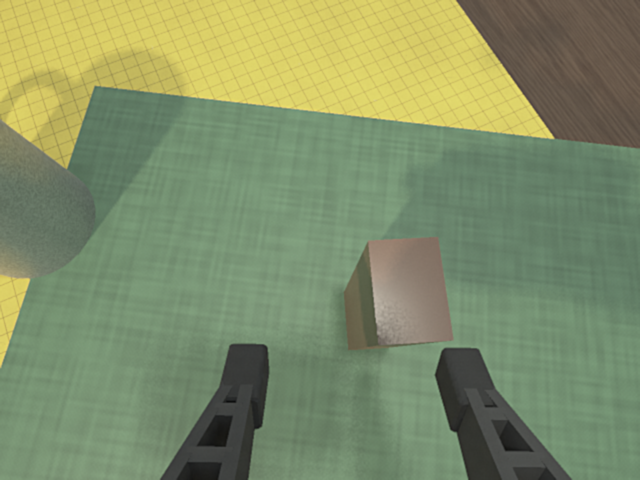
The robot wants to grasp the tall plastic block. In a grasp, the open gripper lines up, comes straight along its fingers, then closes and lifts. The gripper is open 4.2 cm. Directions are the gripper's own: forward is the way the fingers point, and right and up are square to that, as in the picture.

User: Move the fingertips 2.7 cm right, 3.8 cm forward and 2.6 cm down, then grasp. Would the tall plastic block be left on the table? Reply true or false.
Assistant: false

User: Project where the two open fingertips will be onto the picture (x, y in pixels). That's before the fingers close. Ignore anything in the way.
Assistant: [357, 323] and [472, 326]

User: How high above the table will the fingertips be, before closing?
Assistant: 9.0 cm
